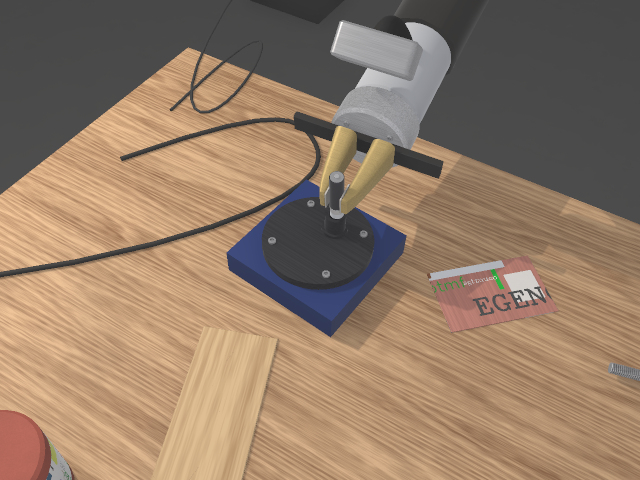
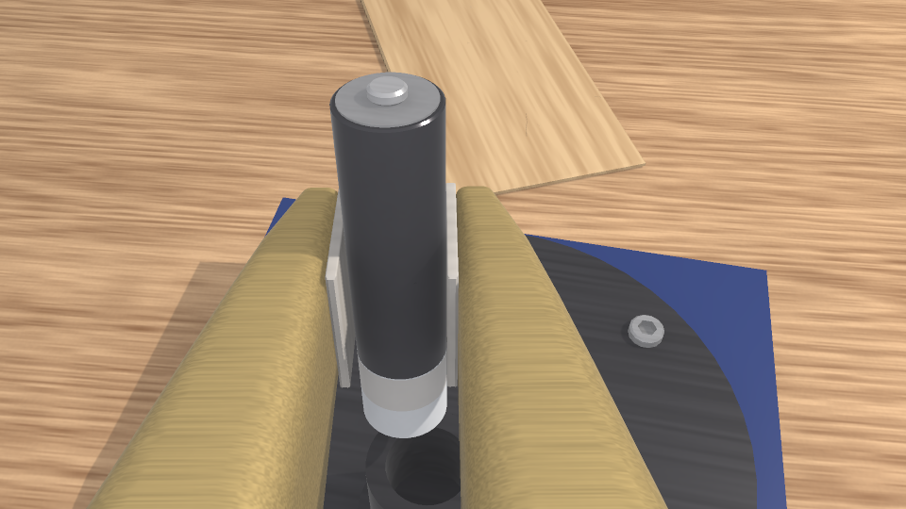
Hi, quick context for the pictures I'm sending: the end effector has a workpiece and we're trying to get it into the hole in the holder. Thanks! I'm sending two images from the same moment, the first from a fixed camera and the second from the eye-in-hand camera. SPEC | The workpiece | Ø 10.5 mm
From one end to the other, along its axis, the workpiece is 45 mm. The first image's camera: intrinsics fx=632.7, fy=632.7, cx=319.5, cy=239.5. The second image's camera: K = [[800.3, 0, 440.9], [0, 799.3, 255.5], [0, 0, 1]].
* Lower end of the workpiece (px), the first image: (337, 213)
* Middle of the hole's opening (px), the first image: (335, 214)
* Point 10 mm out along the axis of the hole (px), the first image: (336, 205)
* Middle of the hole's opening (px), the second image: (427, 464)
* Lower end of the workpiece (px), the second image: (405, 405)
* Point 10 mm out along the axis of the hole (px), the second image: (427, 427)
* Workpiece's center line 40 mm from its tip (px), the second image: (389, 135)
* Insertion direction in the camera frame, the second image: [-0.01, 0.65, 0.76]
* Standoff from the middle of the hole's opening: 0.7 cm
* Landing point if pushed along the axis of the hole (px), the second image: (406, 432)
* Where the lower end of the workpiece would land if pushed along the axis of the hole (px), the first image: (336, 219)
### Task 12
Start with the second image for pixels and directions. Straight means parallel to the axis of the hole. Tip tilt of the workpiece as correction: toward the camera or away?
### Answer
As correction, the tip should be tilted 8.4° away from the camera.
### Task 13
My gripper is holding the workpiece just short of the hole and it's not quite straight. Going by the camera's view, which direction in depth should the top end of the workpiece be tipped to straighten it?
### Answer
Toward the camera
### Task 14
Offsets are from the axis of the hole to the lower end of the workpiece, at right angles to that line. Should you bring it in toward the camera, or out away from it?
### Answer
In toward the camera
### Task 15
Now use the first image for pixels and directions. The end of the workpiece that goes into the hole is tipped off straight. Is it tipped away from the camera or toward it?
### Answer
away
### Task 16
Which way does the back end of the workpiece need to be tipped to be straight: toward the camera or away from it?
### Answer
The back end needs to be tipped away from the camera.
